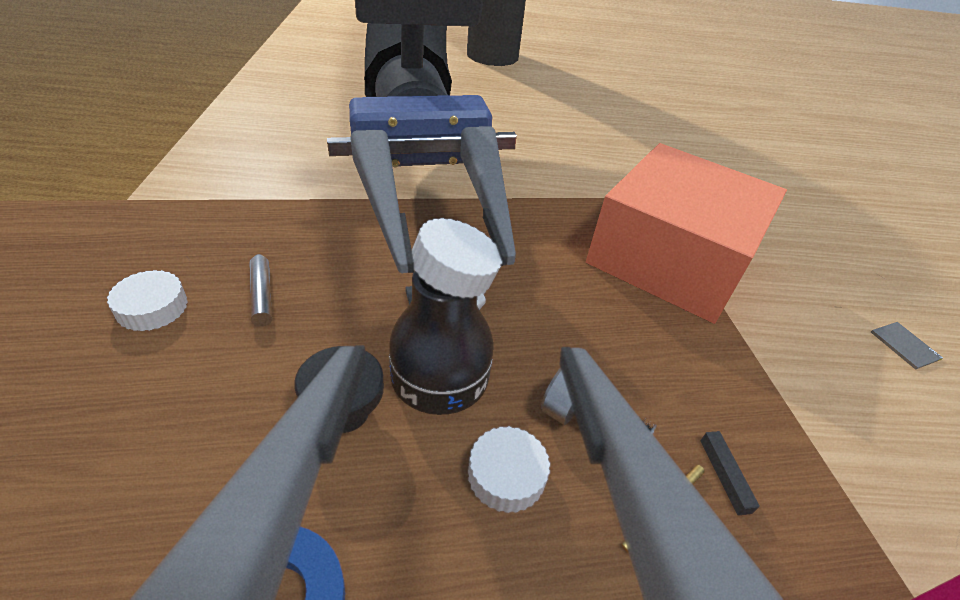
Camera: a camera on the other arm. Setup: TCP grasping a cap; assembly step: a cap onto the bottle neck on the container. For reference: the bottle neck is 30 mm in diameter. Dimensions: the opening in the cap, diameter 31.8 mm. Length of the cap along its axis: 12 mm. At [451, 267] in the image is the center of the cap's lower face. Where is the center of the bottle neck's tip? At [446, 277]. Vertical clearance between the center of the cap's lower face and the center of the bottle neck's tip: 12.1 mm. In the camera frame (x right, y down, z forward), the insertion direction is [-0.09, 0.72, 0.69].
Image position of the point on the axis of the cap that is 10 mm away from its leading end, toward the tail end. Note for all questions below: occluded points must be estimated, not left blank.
[459, 249]
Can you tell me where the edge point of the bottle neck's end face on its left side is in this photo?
[413, 274]
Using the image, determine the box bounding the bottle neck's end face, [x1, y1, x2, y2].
[413, 256, 478, 299]
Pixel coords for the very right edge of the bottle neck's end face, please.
[478, 279]
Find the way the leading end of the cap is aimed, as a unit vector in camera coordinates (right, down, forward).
[-0.38, 0.71, 0.59]
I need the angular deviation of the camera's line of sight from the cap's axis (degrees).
55 degrees
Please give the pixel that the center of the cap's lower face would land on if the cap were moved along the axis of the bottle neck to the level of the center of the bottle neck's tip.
[449, 288]
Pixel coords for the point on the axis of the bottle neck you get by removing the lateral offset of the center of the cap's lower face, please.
[447, 256]
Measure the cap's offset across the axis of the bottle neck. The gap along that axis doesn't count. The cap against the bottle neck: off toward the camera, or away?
toward the camera
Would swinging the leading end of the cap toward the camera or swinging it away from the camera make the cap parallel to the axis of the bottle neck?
away
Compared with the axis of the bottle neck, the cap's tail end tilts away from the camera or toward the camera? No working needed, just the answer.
away
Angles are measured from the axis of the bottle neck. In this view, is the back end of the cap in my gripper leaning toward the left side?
No
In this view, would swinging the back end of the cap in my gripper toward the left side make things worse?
No
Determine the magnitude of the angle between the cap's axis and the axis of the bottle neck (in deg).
18 degrees
